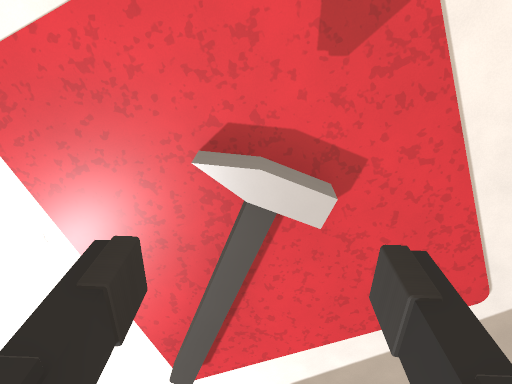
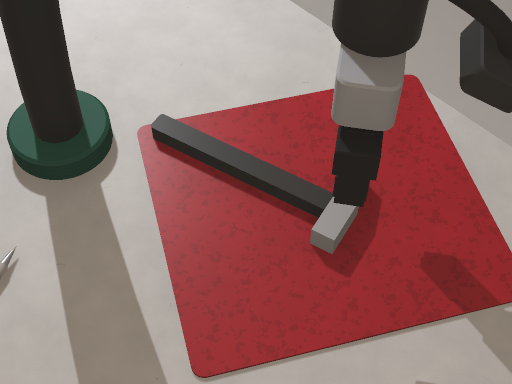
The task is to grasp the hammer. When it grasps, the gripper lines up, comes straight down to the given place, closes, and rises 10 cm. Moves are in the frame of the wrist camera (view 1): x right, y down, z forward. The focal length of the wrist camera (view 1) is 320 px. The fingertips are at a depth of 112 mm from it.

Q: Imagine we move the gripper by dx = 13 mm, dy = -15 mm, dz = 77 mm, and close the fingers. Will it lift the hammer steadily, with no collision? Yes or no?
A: Yes

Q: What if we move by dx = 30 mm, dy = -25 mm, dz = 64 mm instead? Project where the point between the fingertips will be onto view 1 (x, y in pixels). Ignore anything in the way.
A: [312, 194]

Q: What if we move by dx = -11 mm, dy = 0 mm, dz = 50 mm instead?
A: [235, 244]

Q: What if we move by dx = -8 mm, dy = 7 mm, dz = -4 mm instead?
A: [234, 293]

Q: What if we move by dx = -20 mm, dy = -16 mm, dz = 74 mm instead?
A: [223, 210]

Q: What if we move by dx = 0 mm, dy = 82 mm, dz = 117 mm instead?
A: [257, 344]

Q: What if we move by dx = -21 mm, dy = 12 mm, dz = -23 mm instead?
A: [184, 332]

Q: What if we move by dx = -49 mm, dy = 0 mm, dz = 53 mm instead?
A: [162, 243]
